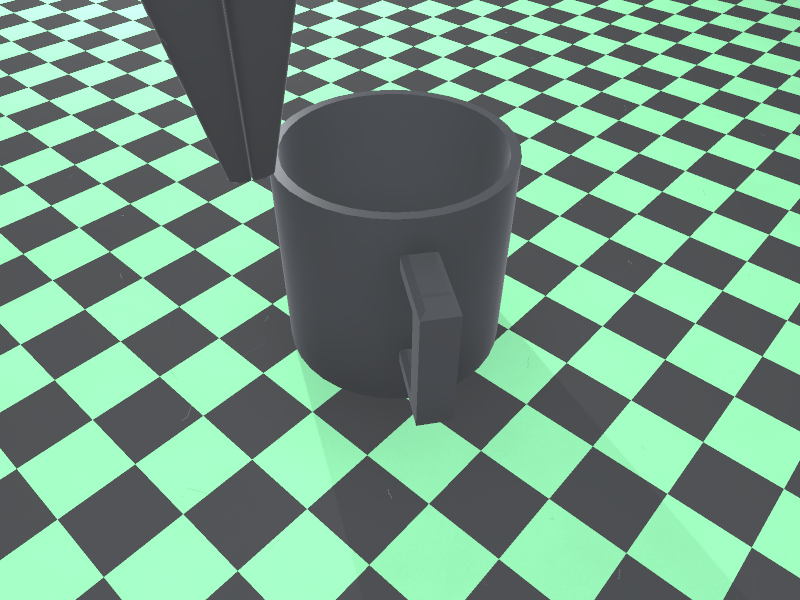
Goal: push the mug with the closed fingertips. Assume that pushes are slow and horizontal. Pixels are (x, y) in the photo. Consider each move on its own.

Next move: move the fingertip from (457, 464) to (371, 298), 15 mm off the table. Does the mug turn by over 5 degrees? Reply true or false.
true

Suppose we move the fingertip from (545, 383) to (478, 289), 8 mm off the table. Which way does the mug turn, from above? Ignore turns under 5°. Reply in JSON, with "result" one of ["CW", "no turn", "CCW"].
{"result": "CCW"}

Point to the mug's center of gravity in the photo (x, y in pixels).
(397, 265)

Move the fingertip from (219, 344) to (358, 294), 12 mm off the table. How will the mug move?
It slides, and turns clockwise by about 25° (seen from above).

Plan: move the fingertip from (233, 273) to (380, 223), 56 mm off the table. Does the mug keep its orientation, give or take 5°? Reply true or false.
true

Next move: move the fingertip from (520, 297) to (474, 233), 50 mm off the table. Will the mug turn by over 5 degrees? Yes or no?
Yes

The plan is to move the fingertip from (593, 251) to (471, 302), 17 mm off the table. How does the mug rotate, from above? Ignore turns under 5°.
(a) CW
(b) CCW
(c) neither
a

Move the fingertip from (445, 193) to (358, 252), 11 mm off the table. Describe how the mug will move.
It slides, and turns counterclockwise by about 30° (seen from above).

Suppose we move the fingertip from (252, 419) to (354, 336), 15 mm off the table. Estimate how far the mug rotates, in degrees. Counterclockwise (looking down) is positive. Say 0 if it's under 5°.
0
